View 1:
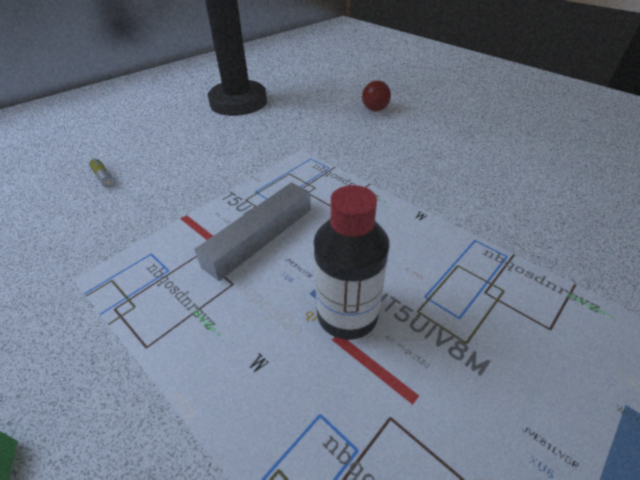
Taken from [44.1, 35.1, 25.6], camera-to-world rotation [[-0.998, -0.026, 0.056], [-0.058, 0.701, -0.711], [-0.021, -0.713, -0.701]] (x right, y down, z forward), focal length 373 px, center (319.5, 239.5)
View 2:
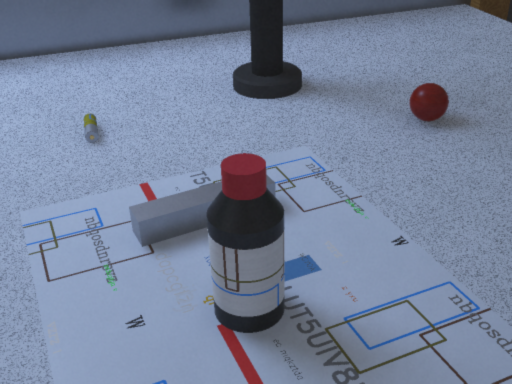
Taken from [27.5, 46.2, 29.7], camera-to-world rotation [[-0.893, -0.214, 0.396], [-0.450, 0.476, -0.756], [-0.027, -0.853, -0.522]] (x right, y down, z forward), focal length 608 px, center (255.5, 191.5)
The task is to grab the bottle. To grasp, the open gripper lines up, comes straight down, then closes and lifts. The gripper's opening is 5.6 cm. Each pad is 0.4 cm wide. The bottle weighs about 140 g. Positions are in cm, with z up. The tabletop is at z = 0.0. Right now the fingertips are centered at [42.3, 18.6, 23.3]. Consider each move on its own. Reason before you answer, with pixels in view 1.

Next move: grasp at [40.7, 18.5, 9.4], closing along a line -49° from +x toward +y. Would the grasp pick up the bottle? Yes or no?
Open fingertips: [364, 215] and [430, 265]
Their height above the table: 9.4 cm
Way in: a finger hits the bottle at [363, 188].
Answer: No

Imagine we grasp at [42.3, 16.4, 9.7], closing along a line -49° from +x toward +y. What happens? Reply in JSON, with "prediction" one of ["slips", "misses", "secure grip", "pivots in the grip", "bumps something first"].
Open fingertips: [341, 192] and [399, 236]
Their height above the table: 9.7 cm
Way in: clear.
The fingers overlap it by 2.0 cm from their tips.
They meet a corner or a slope.
That's too steep for friction to hold.
Answer: {"prediction": "slips"}
